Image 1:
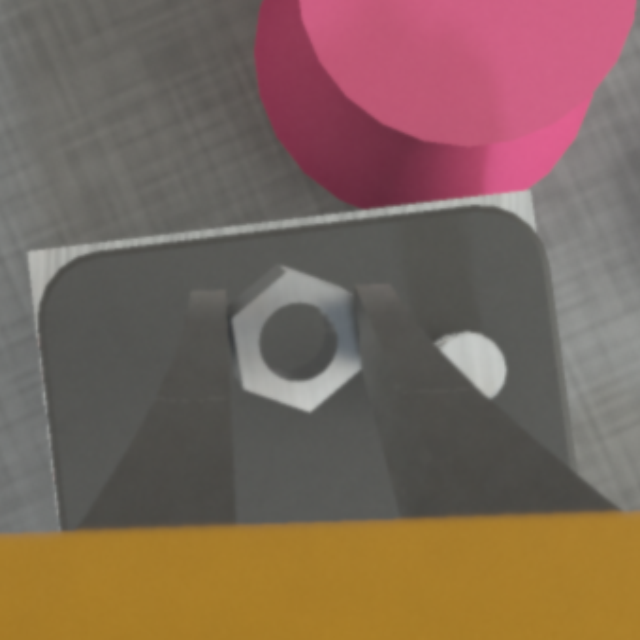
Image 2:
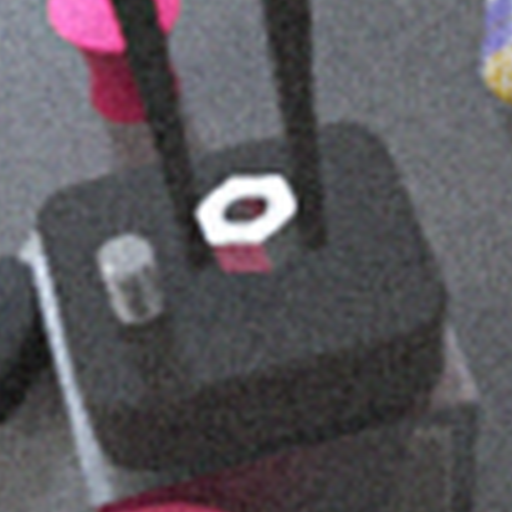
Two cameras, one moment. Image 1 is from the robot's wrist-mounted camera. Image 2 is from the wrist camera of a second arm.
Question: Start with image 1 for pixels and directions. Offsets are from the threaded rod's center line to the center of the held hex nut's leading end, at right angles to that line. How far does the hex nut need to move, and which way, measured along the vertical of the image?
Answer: 4.0 mm toward the bottom

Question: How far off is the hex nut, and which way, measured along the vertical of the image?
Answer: 4.0 mm toward the top

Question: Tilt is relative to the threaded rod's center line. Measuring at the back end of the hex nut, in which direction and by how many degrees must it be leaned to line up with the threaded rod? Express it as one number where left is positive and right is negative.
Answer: +8.3°

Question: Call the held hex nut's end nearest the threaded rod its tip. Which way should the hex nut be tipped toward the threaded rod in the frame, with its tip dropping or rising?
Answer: dropping

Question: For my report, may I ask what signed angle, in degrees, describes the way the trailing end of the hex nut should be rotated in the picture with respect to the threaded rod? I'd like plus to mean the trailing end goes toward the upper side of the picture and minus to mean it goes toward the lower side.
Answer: +11.0°

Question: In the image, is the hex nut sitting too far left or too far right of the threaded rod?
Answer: Left

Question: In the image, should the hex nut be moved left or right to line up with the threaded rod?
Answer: Right
